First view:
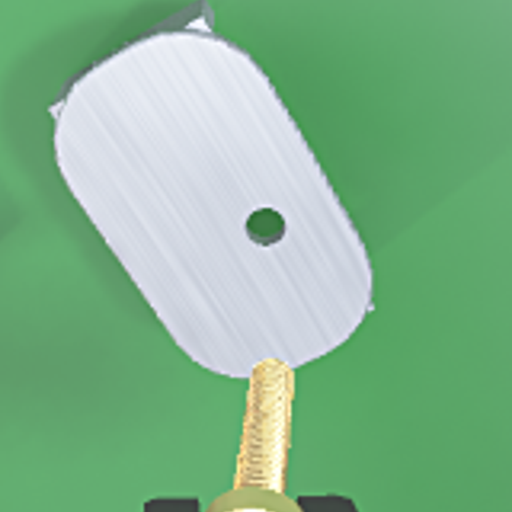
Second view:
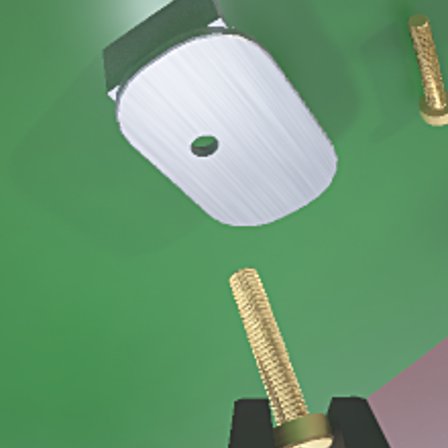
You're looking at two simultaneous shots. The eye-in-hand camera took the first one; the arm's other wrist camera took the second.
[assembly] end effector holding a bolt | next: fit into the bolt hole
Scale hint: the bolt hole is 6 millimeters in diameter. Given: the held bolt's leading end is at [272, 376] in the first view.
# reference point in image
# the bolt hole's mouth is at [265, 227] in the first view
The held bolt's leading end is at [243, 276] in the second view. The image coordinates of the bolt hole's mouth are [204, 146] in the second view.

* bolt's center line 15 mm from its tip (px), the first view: [264, 452]
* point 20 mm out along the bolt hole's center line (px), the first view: [270, 292]
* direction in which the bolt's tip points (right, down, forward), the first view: [0.24, -0.46, 0.86]
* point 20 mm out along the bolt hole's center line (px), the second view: [224, 218]
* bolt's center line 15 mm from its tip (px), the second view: [271, 356]
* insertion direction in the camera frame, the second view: [-0.16, -0.81, 0.57]
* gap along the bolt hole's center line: 35.0 mm
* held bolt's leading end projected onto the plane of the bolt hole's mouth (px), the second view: [205, 136]
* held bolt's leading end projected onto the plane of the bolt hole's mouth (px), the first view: [264, 244]
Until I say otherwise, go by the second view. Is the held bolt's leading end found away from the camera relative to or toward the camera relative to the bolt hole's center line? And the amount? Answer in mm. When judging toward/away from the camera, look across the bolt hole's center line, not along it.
toward, 2.7 mm
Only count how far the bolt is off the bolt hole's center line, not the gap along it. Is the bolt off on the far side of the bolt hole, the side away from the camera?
No
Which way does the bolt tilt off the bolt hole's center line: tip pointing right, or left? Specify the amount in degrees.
left, 4 deg
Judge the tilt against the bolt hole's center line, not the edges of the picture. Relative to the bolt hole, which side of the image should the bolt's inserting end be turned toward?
Right
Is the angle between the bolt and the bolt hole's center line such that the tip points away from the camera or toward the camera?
toward
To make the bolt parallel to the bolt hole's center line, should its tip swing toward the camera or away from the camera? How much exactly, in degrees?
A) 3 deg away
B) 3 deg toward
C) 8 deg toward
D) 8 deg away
A
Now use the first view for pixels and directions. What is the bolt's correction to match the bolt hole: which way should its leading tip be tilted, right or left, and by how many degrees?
Left, 5 degrees
